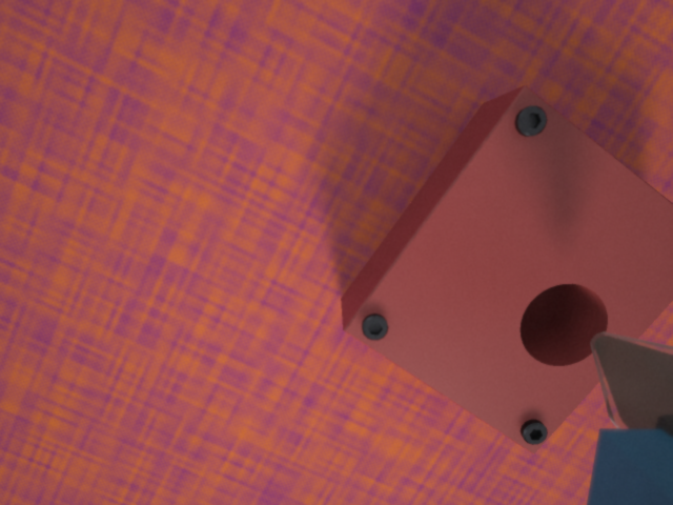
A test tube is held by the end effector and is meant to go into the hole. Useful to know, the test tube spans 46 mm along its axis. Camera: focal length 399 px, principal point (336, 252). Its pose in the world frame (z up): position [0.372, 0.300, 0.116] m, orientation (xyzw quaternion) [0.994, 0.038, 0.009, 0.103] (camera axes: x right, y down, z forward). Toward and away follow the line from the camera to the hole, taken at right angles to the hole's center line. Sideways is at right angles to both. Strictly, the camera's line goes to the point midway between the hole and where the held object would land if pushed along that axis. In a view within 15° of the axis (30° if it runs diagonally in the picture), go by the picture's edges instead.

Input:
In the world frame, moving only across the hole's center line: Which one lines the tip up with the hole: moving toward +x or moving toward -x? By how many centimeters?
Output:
-x, 0.06 cm

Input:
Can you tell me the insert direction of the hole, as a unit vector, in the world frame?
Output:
[0.00, 0.00, -1.00]

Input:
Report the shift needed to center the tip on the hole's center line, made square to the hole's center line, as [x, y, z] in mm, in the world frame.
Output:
[-0.6, -1.6, 0.0]

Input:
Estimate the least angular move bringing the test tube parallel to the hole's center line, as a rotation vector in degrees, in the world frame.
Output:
[-8, 0, 0]

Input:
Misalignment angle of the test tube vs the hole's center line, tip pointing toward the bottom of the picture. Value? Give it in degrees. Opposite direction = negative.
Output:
-7

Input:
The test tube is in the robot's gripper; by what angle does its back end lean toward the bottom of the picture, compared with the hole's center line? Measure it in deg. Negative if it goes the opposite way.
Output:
7

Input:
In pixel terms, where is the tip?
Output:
(601, 341)

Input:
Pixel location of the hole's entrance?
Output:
(563, 325)

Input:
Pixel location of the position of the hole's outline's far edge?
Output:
(597, 347)

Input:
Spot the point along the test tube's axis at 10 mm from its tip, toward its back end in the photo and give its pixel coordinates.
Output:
(634, 370)

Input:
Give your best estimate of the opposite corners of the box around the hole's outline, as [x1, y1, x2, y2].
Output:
[520, 283, 607, 366]

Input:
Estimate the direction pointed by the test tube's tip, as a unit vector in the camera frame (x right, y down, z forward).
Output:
[0.00, -0.34, 0.94]

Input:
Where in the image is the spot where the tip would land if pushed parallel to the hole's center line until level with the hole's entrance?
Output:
(567, 319)

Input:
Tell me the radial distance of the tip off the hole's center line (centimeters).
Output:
0.17 cm
